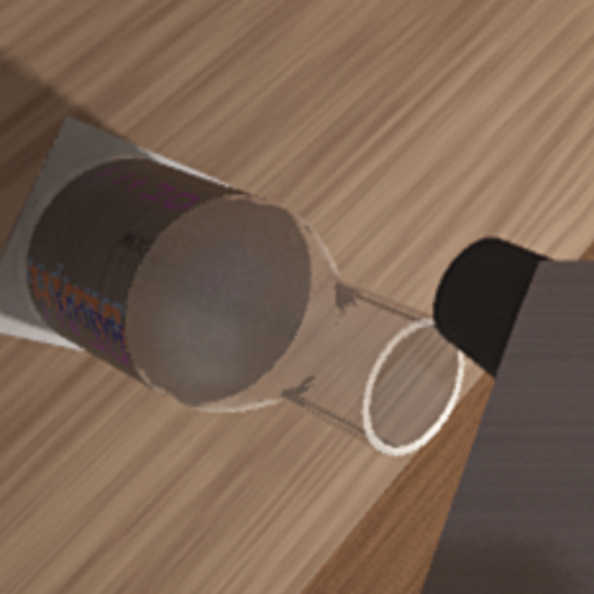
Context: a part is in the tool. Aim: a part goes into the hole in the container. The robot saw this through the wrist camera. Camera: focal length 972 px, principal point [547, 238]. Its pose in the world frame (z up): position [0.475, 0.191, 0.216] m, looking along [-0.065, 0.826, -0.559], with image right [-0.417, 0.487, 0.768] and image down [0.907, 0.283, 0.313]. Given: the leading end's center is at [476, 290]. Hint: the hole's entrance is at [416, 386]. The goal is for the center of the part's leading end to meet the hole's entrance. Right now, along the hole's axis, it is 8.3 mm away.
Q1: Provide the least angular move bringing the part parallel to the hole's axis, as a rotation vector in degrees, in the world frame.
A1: [-1, -8, 0]
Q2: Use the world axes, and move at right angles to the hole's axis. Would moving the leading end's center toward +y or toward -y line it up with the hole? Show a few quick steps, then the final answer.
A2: Move toward the bottom of the picture ≈ 20.6 mm, along [1.00, -0.03, 0.07]
Move away from the viewer ≈ 5.4 mm, along [0.03, 1.00, 0.00]
y: 20.6 × -0.03 + 5.4 × 1.0 = 4.8 mm
Final answer: +y
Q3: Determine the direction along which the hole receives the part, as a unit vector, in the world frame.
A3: [0.07, 0.00, -1.00]
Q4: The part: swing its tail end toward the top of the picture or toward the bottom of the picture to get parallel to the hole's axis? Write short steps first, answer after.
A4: Leading end at [476, 290]
10 mm back along its center line: [515, 312]
If it were straight, that would be at [519, 305]
The difference has a component of 8.1 px toward the bottom of the picture
At about 5.69 px/mm, that's 8.1 / 5.69 = 1.4 mm
Its tail end leans asin(1.4 / 10) = 8° that way, so its leading end points toward the top of the picture
Final answer: up
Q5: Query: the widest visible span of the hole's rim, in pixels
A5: 130 px
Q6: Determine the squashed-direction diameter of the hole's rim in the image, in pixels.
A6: 78 px
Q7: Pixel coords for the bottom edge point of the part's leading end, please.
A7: [448, 340]
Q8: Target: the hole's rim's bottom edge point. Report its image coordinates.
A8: [391, 446]
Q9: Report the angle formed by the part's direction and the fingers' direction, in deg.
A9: 47 degrees
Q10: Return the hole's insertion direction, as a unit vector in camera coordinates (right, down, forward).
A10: [-0.80, -0.24, 0.55]
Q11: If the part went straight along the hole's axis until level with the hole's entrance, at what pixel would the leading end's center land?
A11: [442, 277]
